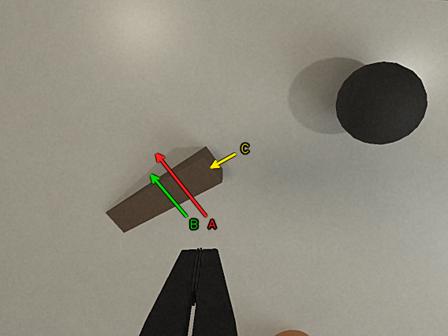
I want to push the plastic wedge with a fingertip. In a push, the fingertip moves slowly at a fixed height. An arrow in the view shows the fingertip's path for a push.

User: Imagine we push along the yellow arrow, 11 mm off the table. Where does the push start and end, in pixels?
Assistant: From (234, 154) to (211, 167)

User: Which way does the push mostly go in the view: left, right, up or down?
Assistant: left

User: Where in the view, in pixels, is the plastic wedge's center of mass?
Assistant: (175, 186)

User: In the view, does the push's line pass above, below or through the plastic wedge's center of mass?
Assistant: Through it

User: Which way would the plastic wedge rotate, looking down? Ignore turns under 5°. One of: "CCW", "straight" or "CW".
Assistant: straight
